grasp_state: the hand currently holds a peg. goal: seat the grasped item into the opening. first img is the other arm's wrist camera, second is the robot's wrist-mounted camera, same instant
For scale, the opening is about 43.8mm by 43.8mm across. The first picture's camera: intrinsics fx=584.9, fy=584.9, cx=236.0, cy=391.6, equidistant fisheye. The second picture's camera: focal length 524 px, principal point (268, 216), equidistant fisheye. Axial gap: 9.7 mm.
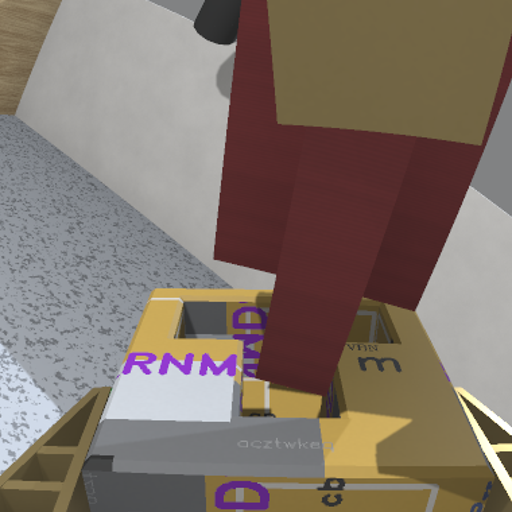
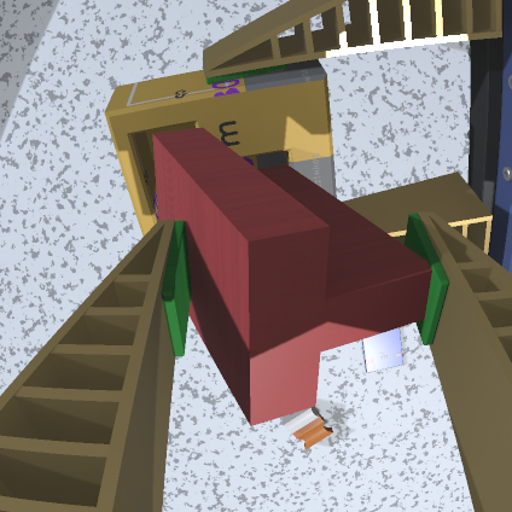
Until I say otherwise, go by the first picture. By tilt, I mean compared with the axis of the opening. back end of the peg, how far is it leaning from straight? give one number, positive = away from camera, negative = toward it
-19°
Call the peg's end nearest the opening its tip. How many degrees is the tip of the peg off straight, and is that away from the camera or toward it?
19°, away from the camera
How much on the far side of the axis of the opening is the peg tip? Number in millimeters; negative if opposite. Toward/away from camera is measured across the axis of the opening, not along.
-1.6
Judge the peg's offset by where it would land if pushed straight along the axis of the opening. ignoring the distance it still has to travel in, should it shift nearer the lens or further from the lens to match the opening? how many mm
further from the lens, 1.6 mm
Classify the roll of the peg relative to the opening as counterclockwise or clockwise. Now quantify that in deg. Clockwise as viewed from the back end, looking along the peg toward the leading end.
clockwise, 11°
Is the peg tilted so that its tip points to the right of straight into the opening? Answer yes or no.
no
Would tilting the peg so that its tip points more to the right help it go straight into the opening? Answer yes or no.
yes
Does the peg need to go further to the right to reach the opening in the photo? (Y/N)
N
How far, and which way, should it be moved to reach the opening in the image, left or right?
4.0 mm left
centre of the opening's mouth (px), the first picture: (285, 346)
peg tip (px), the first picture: (310, 304)
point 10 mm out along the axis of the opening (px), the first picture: (288, 298)
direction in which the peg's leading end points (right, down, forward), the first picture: [-0.10, 0.60, 0.80]
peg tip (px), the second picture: (224, 192)
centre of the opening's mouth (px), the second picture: (219, 187)
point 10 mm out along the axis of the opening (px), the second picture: (220, 205)
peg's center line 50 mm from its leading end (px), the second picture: (307, 276)
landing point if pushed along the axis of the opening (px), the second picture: (223, 175)
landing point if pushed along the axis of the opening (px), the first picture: (306, 351)
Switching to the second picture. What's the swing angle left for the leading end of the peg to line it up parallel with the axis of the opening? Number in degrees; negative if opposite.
-18
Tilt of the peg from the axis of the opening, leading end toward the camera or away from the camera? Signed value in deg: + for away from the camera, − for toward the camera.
10
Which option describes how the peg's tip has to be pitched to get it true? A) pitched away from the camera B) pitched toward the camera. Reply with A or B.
B
